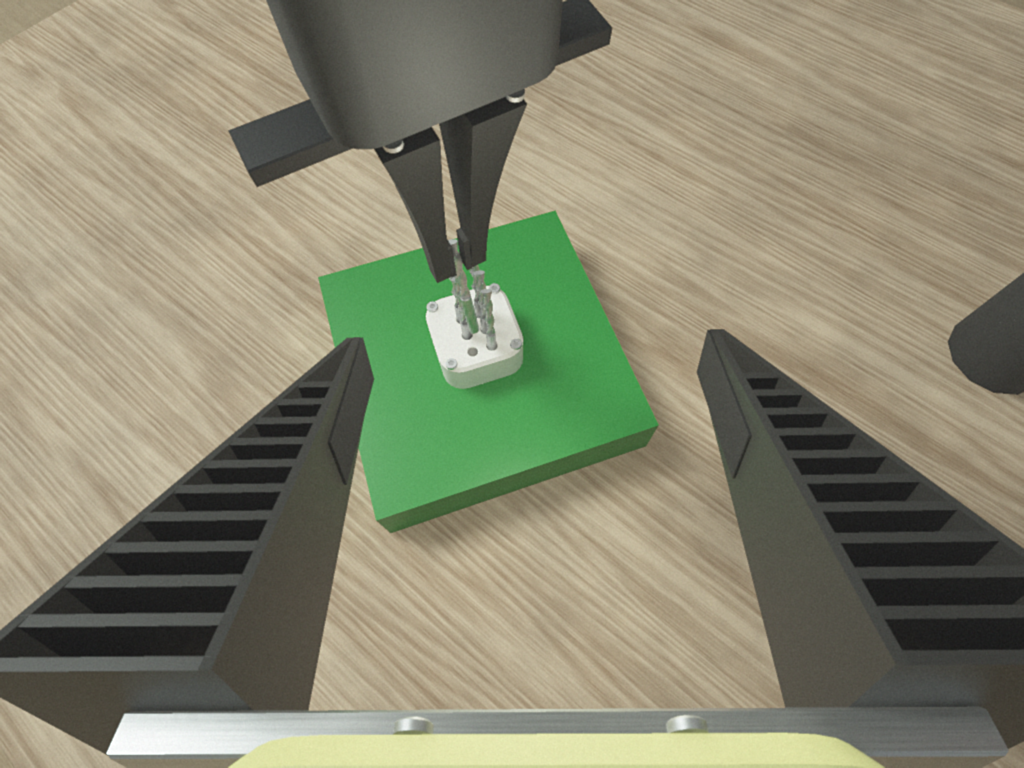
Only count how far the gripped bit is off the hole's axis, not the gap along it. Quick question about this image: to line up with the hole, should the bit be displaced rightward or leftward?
It should be displaced leftward.
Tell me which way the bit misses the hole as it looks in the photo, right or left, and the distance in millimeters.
Right, 3 millimeters
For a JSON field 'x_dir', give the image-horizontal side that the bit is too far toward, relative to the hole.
right
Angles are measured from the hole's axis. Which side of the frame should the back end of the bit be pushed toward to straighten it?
Right
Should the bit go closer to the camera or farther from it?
Farther
